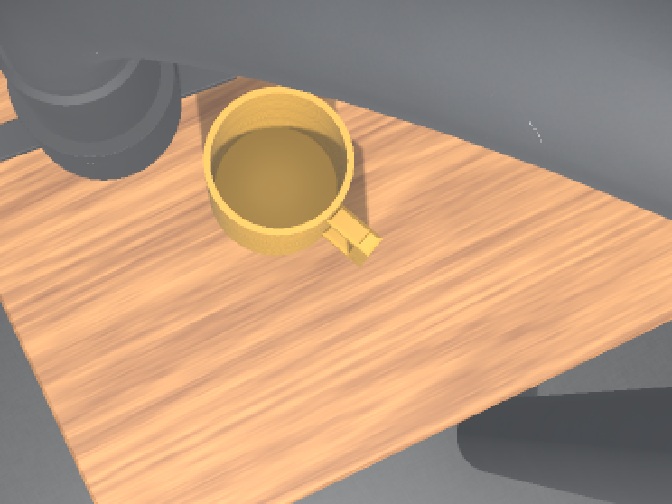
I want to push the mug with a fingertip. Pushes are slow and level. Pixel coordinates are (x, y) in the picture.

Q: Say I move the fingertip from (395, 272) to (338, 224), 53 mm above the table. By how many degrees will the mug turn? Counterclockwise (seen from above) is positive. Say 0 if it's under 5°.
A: 0
